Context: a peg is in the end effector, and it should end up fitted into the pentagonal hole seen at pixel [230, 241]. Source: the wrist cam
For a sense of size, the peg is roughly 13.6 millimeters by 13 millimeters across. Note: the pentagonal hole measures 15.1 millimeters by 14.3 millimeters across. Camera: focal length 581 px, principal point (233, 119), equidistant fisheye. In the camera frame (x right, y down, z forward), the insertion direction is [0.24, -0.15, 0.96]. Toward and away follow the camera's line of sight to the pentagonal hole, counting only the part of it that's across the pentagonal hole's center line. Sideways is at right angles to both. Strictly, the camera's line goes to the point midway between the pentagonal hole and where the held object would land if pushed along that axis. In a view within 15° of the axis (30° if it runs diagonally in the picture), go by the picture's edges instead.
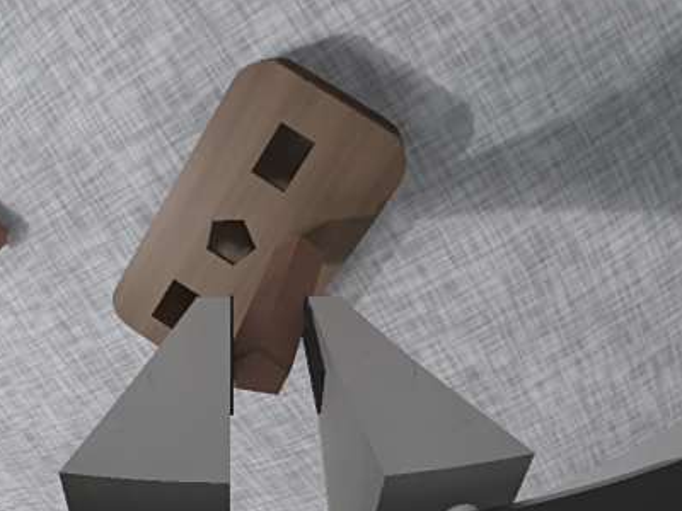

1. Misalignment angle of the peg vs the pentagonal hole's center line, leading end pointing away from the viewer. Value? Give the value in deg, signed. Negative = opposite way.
-6

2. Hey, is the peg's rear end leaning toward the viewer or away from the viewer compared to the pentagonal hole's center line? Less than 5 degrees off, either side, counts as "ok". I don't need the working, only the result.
away

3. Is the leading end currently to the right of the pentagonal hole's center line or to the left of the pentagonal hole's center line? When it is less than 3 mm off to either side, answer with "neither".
right

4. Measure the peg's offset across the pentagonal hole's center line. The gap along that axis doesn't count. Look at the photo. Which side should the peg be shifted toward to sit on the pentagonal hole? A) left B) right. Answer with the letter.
A

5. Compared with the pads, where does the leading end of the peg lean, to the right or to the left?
right
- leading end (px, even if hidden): (300, 256)
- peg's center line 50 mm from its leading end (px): (257, 372)
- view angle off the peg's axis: 30 degrees
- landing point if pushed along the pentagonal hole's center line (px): (302, 248)
